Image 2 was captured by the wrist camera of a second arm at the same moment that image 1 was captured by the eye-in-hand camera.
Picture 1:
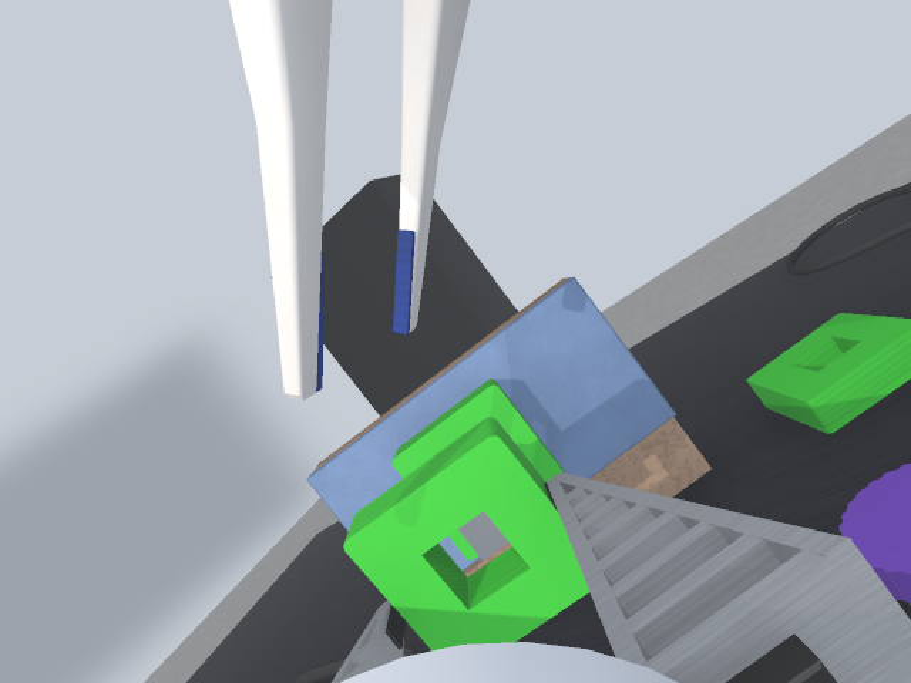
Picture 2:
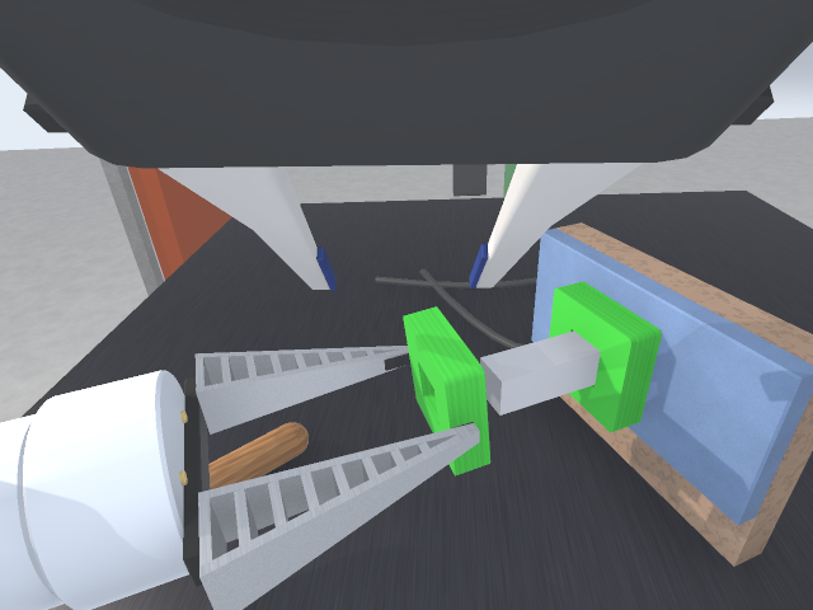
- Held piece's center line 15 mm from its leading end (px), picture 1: (475, 558)
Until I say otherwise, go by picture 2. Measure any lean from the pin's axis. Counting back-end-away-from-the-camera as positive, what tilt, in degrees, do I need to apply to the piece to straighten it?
-6 degrees
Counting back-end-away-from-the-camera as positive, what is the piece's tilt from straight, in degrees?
6 degrees
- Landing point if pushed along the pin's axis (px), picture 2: (486, 374)
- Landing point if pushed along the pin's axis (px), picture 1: (473, 517)
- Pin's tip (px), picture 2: (489, 386)
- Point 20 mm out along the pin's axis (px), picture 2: (450, 398)
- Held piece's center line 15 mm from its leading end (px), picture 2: (431, 391)
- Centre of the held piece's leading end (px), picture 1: (474, 532)
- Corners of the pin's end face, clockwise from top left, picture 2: (480, 357), (501, 381), (499, 415), (479, 390)
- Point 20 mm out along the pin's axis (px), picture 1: (492, 546)
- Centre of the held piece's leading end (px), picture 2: (462, 382)
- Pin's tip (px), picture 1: (489, 520)
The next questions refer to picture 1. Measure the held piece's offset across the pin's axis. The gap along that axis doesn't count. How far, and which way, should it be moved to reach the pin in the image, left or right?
5.0 mm right
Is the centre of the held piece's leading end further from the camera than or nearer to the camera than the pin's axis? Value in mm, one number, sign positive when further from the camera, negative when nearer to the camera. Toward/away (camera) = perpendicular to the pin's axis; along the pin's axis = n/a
-1.9
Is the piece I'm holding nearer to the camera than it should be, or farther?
It's nearer than it should be.
